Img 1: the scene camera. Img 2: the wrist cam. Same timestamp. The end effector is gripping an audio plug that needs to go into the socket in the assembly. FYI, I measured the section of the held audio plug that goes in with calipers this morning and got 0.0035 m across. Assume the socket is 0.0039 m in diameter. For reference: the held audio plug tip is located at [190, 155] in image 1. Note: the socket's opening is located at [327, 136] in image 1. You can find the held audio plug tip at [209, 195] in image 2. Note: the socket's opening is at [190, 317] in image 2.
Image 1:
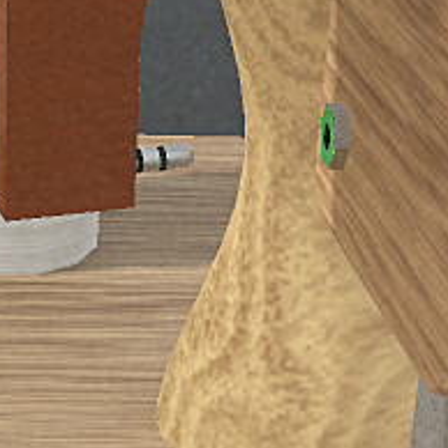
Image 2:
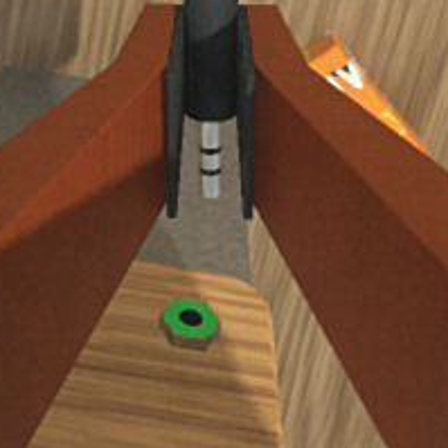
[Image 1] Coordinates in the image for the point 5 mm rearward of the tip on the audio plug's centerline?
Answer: [157, 158]
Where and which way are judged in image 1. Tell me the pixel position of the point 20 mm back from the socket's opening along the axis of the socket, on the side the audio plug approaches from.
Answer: [192, 136]
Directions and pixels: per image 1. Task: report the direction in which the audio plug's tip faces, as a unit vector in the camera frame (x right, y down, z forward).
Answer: [0.96, -0.12, 0.27]
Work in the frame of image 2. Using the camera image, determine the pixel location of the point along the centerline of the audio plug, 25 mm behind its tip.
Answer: [210, 43]
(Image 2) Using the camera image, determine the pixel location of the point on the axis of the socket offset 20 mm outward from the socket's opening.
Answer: [209, 206]
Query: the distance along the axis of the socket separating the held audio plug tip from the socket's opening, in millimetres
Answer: 20.1 mm
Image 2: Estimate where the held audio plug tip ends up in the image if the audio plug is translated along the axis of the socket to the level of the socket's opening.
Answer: [191, 305]
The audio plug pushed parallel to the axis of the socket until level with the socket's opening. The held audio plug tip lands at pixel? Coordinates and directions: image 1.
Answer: [325, 155]
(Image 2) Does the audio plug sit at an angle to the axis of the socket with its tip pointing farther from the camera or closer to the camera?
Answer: Closer
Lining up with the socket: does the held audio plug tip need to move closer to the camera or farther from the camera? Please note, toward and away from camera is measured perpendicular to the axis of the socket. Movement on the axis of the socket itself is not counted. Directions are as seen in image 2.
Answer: Closer
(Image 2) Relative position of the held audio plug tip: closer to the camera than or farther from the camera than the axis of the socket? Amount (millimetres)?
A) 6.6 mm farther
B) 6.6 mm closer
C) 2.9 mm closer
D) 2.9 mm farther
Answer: D
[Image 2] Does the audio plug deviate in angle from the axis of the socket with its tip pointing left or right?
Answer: Right
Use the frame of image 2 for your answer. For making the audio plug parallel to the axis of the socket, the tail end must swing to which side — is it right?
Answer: Yes
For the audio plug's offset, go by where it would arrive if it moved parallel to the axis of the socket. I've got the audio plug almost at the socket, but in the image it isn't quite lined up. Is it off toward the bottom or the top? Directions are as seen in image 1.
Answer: bottom
